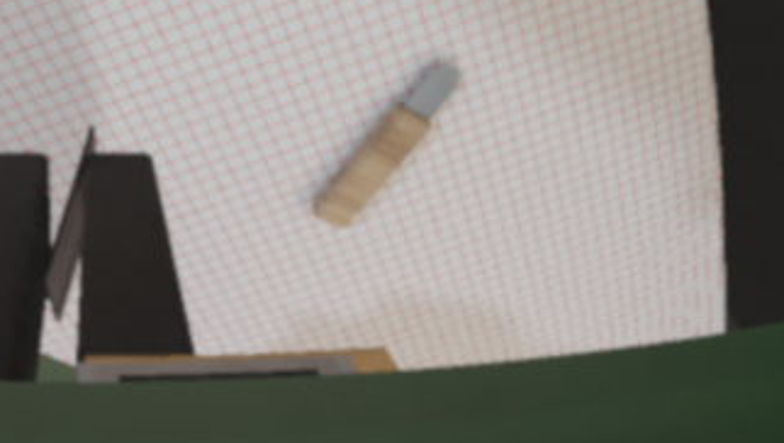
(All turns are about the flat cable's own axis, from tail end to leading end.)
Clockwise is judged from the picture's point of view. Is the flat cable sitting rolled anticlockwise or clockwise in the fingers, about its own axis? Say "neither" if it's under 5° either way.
Clockwise

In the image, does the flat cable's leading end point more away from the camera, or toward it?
Away
